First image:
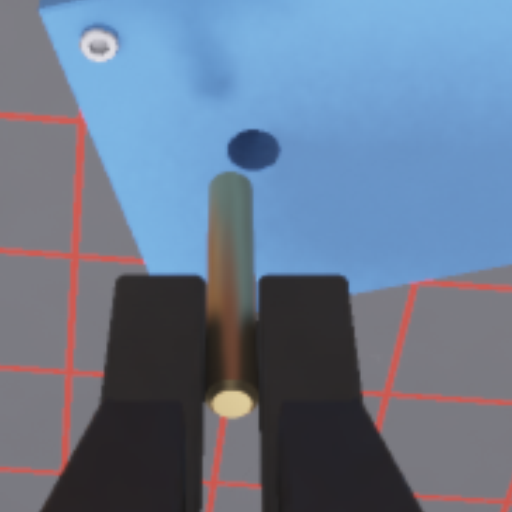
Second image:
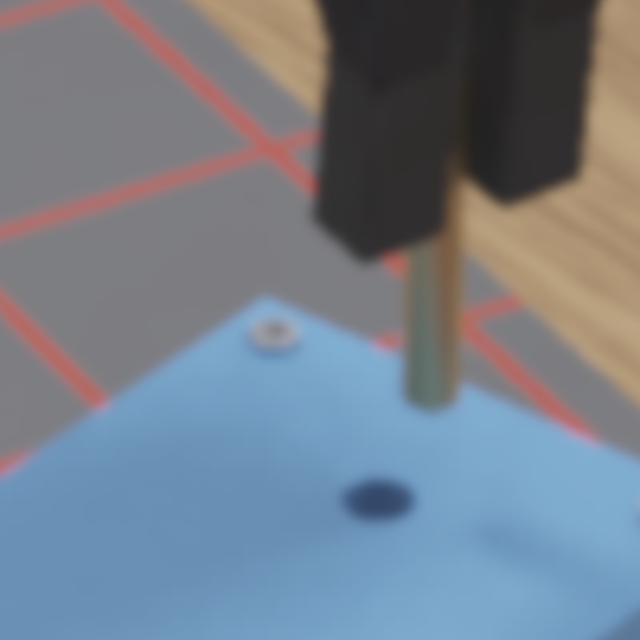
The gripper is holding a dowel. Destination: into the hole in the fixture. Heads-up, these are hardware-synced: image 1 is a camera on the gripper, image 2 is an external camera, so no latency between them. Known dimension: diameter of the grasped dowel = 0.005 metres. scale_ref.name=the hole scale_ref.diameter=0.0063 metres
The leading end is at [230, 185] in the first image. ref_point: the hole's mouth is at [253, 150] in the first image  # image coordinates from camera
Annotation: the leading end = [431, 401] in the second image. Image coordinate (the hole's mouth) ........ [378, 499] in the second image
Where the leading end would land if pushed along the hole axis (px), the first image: [230, 126]
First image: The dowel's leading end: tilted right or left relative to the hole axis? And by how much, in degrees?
0°
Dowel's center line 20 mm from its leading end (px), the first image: [231, 311]
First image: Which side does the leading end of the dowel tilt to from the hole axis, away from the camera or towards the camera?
Away
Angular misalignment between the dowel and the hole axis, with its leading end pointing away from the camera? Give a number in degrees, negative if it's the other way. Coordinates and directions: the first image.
+3
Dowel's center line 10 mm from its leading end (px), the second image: [432, 300]
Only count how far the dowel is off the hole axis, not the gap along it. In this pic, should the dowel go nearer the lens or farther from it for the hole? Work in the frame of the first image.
Farther
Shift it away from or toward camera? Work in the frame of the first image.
Away
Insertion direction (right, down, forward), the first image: [0.00, -0.57, 0.82]
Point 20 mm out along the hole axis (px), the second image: [375, 293]
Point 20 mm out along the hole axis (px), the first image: [255, 270]
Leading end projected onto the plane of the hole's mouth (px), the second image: [432, 509]
